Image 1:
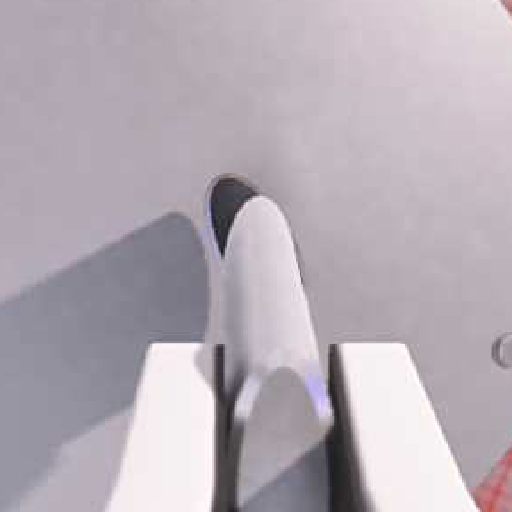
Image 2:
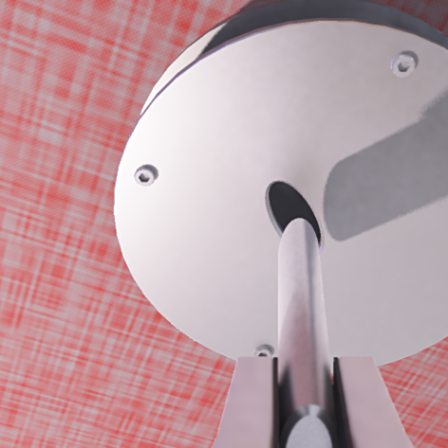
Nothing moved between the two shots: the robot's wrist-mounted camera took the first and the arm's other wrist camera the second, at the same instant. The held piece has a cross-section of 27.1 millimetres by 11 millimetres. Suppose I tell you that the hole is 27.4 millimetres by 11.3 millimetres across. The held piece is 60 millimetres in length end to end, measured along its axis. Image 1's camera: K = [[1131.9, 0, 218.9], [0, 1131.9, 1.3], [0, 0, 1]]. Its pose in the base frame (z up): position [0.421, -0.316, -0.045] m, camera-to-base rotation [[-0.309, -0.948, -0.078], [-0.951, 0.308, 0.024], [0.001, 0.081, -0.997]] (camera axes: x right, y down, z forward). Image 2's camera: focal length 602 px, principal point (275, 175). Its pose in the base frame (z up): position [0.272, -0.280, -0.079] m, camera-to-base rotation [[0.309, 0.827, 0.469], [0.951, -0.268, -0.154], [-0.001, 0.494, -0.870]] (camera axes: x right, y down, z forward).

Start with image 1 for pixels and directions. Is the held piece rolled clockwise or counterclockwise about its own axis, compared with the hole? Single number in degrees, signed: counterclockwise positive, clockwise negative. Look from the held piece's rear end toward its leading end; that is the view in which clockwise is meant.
-25

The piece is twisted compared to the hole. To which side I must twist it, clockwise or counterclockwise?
Counterclockwise

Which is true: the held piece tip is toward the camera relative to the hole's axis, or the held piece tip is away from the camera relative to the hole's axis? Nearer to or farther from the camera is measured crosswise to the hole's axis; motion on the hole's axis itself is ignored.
toward

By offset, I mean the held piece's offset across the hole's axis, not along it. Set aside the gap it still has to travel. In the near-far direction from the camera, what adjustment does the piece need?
Move it farther from the camera.

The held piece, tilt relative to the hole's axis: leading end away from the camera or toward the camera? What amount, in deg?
0 degrees

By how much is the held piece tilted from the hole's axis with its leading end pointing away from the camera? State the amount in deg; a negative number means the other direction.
0
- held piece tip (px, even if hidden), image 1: (259, 284)
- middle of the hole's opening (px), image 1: (257, 256)
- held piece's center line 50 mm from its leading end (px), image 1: (277, 443)
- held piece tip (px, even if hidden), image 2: (298, 257)
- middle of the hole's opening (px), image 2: (295, 220)
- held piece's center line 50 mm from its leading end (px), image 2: (306, 415)
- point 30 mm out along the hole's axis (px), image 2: (298, 288)
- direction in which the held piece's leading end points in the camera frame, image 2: [0.00, -0.49, 0.87]
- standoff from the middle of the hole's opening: 16.4 mm
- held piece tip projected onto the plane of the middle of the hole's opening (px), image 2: (296, 223)
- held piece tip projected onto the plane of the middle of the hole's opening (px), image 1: (255, 250)
